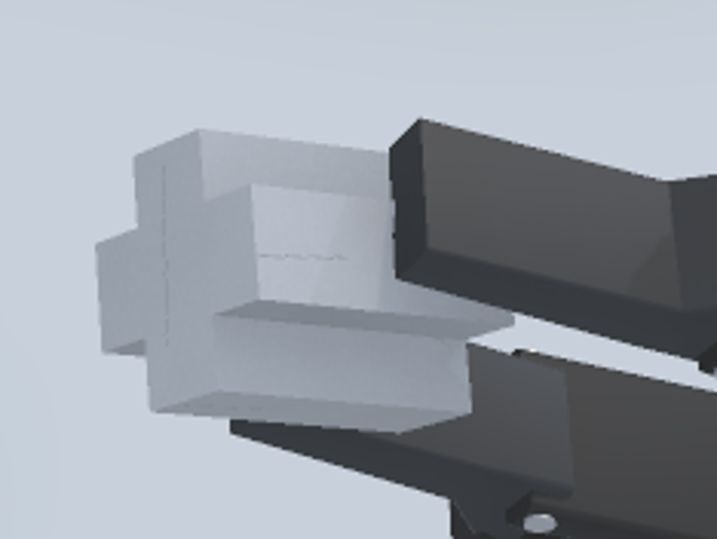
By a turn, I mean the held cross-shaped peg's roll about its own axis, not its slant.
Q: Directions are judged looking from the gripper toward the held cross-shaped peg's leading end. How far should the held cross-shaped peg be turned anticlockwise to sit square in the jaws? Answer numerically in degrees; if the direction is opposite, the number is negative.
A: -16
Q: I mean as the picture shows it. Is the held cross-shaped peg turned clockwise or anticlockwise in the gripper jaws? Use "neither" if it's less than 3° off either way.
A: clockwise
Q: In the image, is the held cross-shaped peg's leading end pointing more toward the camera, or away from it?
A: toward
